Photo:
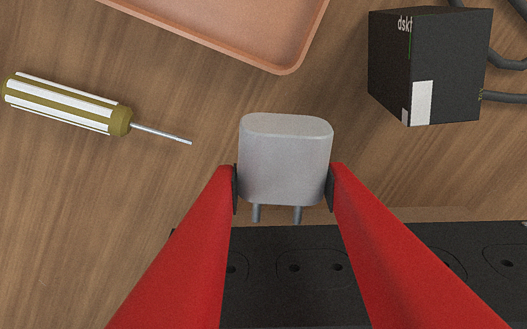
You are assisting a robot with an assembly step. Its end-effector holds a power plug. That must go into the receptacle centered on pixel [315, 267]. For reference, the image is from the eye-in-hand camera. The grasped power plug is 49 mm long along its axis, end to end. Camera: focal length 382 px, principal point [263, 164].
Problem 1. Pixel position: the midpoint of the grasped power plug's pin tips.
[276, 221]
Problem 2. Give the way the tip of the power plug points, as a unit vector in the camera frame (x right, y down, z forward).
[-0.07, 0.89, 0.46]
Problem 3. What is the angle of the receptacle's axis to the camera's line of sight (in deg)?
51°
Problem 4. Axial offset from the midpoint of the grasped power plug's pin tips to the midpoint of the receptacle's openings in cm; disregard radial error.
1.50 cm
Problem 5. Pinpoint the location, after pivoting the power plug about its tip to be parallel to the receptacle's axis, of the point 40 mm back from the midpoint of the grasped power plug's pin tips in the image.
[275, 141]
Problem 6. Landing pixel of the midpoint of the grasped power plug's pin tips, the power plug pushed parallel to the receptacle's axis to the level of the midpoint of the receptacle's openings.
[276, 248]
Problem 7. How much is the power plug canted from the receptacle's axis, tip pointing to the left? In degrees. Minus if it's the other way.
6
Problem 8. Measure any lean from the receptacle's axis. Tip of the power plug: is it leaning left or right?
Left.
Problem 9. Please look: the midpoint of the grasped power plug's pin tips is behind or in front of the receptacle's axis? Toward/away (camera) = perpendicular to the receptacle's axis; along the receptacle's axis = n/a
Behind
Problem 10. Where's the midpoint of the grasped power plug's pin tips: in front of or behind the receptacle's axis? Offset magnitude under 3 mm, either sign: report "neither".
Behind
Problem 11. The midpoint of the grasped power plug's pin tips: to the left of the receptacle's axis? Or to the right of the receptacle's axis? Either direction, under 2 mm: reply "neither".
Left
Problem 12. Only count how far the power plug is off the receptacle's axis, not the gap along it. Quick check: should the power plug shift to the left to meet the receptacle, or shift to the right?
It should shift to the right.
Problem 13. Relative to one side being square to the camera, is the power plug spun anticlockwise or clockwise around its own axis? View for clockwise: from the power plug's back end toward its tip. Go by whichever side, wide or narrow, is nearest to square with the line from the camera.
Anticlockwise
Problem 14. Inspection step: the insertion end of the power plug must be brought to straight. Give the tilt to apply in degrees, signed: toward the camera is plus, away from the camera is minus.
3°
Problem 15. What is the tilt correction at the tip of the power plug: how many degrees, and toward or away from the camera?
3° toward the camera
